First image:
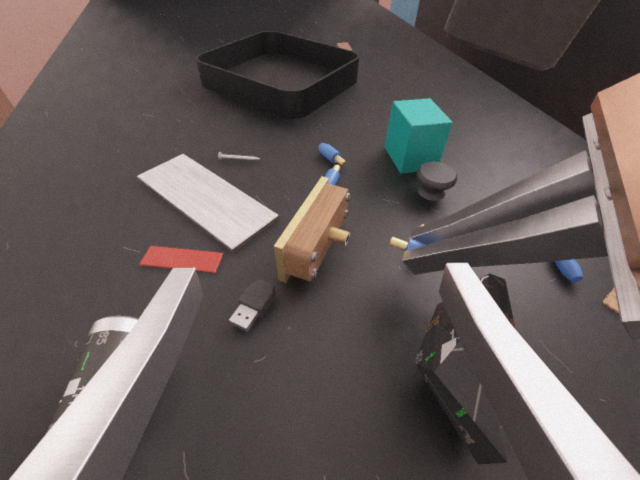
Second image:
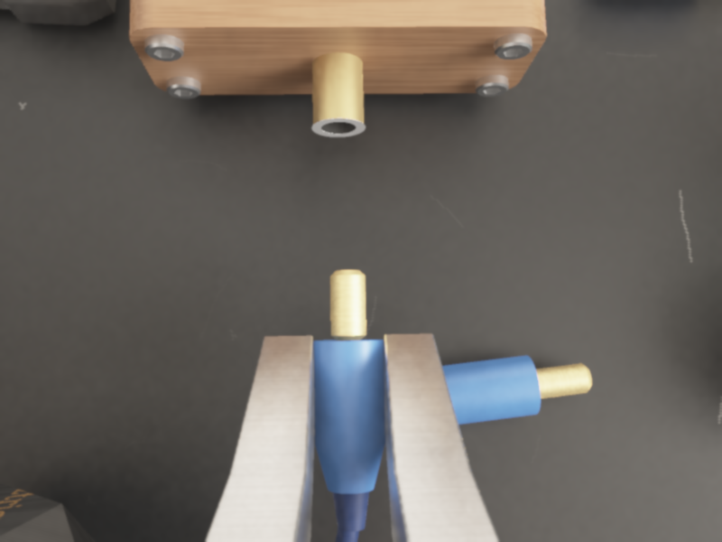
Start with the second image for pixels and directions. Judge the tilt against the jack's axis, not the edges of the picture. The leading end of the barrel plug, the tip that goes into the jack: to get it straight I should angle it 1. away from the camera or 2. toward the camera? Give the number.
1

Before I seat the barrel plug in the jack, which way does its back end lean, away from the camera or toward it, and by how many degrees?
Away from the camera, by 5 degrees.

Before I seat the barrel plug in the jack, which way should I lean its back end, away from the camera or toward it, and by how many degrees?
Toward the camera, by 5 degrees.

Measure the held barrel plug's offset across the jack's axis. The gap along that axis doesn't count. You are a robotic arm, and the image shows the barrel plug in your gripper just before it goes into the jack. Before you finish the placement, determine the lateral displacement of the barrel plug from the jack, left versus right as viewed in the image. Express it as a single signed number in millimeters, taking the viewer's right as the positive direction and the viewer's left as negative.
+1.0 mm

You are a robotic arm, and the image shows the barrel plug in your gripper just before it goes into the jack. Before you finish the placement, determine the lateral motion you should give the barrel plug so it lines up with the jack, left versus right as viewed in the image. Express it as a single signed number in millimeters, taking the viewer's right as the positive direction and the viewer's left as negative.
-1.0 mm

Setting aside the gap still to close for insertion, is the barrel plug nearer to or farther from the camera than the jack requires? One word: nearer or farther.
nearer

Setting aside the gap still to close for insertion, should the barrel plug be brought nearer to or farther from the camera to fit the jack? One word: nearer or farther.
farther
